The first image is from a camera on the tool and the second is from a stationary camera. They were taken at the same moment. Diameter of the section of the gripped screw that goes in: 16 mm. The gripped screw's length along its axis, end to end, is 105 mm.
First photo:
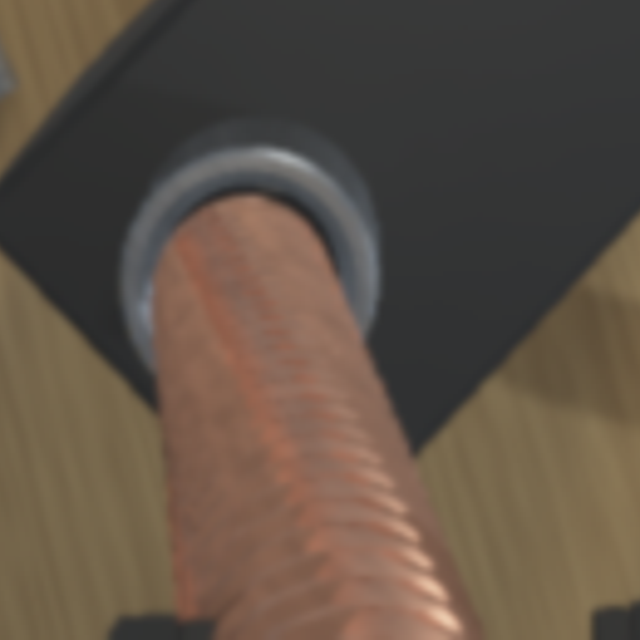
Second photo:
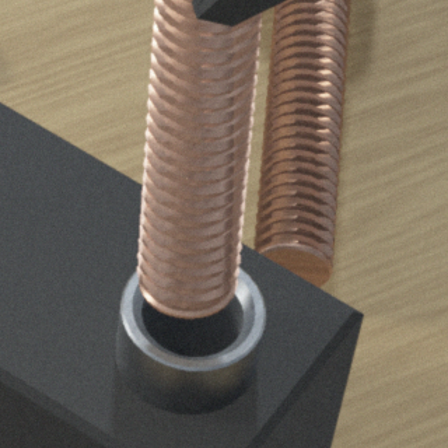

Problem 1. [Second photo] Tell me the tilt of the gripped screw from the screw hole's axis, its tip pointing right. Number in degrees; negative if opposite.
3

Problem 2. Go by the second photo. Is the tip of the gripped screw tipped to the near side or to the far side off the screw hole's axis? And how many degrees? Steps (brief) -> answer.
Tip at (186, 284)
50 mm back along its center line: (205, 50)
If it were straight, that would be at (218, 86)
The difference has a component of 36.4 px to the far side
At about 5.34 px/mm, that's 36.4 / 5.34 = 6.8 mm
Its rear end leans asin(6.8 / 50) = 8° that way, so its tip points to the near side
Answer: 8 degrees to the near side

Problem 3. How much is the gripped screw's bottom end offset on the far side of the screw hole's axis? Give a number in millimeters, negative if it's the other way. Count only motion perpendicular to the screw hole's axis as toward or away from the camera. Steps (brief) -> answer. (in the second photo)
The second photo: tip at (186, 284), screw hole at (193, 308)
The first photo: tip at (241, 288), screw hole at (247, 283)
Let g be the gap along the axis, d the offset away from the second photo's camera, and s the offset to the right in the second photo
s ≈ -1.7 mm
In the second photo it looks 3.6 mm out along the axis: 0.57 g + 0.82 d = 3.6
In the first photo it looks -0.5 mm across the axis (right is positive): 0.99 d - 0.11 s = -0.5
Solving: g = 7.3 mm, d = -0.7 mm
Answer: -0.7
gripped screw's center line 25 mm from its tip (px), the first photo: (266, 394)
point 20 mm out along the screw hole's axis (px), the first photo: (230, 363)
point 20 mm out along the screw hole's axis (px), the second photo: (205, 235)
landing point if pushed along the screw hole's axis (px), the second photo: (182, 310)
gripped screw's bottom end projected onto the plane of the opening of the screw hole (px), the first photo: (247, 262)
